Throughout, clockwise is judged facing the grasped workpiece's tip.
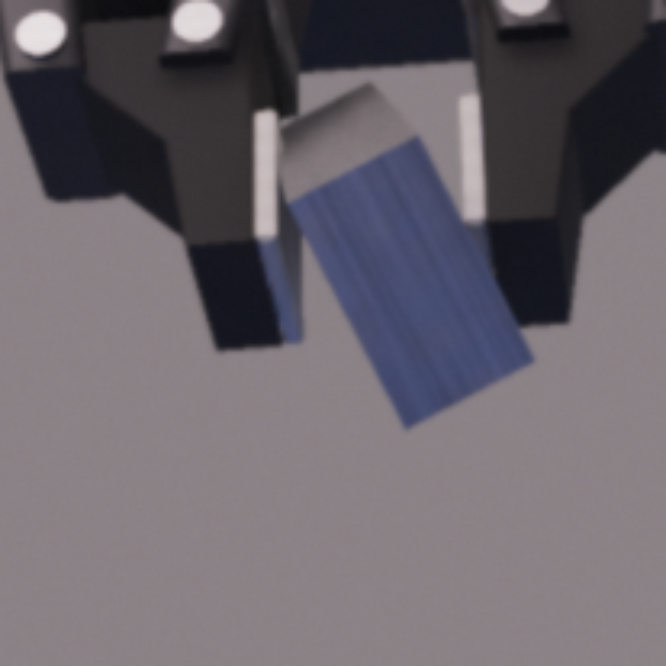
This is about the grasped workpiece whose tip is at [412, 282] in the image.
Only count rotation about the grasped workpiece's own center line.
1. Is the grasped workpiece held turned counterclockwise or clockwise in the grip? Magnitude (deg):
23° counterclockwise

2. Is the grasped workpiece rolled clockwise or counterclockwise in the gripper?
Counterclockwise
